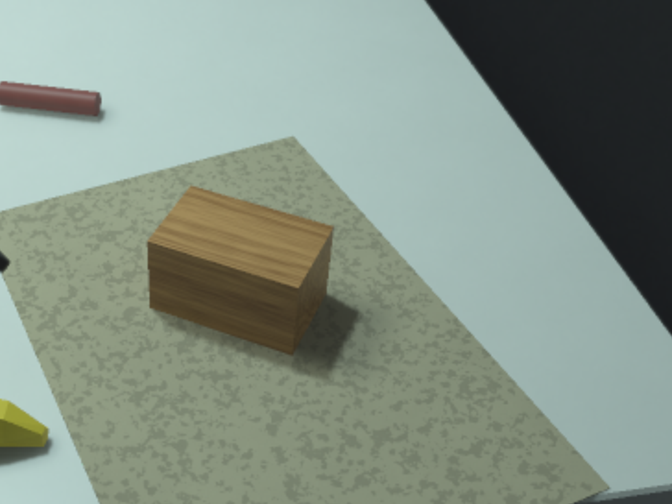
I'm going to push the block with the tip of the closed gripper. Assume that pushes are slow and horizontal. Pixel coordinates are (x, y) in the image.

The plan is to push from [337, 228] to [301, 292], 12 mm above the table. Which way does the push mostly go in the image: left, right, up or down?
down

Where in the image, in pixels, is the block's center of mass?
[240, 268]

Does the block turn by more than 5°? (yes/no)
yes
